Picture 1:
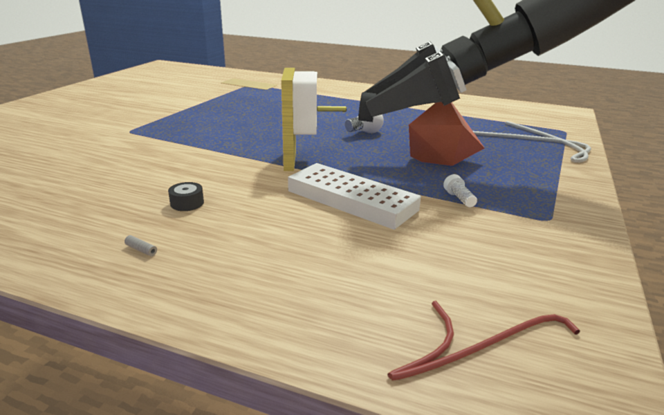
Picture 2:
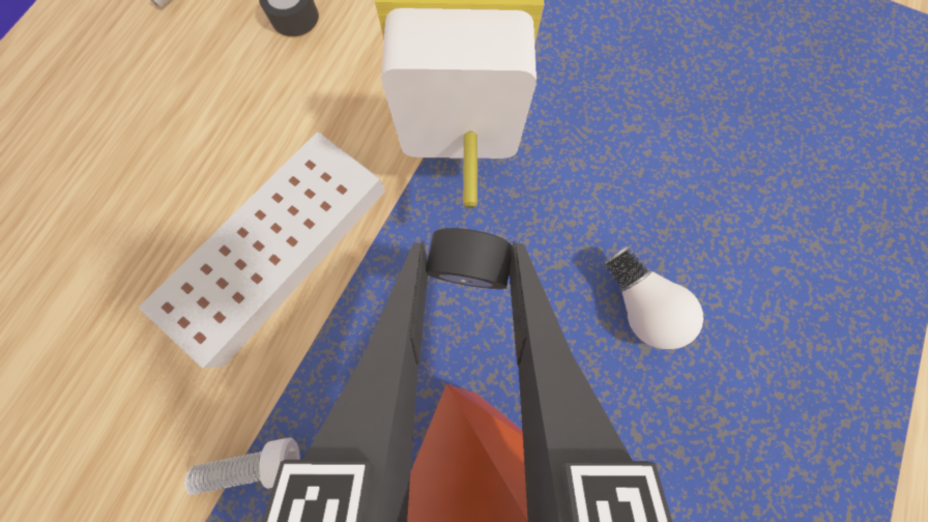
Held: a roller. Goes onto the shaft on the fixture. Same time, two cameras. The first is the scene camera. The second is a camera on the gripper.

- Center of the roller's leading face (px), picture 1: (360, 106)
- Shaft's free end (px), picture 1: (346, 109)
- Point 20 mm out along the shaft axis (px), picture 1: (365, 109)
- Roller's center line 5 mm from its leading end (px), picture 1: (364, 106)
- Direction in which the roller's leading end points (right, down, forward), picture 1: [-0.99, -0.14, 0.09]
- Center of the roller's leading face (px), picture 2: (473, 239)
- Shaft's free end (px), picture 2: (470, 207)
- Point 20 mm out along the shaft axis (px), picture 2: (470, 256)
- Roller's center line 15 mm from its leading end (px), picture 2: (466, 279)
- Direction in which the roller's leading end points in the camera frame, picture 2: [0.18, -0.97, 0.19]
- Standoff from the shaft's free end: 14.3 mm
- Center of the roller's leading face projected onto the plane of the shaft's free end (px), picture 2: (473, 204)
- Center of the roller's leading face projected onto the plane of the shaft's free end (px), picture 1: (346, 106)
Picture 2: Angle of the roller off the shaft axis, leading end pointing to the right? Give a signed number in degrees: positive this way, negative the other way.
10
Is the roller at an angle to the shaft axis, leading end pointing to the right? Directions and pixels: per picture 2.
Yes
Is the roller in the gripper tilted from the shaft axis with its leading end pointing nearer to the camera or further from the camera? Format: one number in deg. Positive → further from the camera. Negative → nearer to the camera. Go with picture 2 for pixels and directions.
-3
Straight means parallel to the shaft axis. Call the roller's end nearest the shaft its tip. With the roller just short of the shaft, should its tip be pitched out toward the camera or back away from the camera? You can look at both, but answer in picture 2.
Back away from the camera
